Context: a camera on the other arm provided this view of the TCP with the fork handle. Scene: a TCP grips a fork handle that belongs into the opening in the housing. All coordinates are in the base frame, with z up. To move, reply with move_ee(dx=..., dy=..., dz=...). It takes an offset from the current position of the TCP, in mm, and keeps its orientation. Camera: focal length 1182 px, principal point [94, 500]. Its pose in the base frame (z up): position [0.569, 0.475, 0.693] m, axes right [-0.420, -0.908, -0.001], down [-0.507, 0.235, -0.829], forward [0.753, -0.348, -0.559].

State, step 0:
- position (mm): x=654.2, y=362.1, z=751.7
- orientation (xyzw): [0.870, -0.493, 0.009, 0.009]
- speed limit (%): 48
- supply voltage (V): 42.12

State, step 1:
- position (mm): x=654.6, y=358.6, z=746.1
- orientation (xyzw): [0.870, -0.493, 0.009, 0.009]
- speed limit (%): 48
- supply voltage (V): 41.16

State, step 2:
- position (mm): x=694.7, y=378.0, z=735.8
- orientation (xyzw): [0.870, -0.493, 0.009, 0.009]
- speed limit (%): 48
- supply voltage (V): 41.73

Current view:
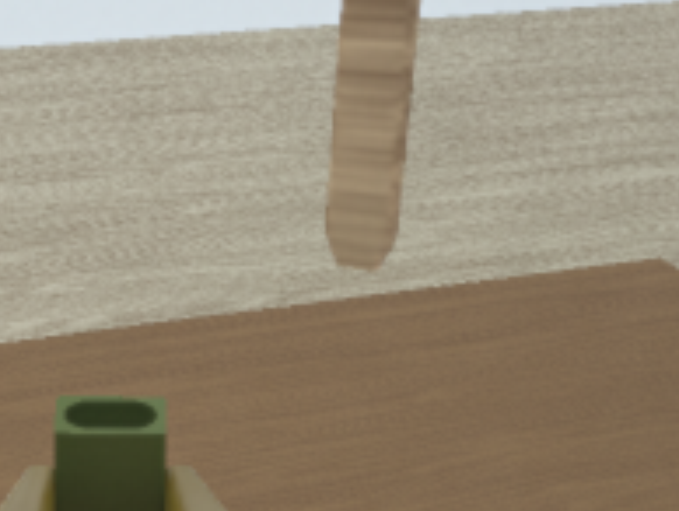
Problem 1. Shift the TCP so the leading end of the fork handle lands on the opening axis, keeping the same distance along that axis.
move_ee(dx=13.9, dy=28.2, dz=-0.1)
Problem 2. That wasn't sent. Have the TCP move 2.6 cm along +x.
move_ee(dx=26.0, dy=0.0, dz=0.0)
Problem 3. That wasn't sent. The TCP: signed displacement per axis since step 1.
x=40.1, y=19.4, z=-10.3
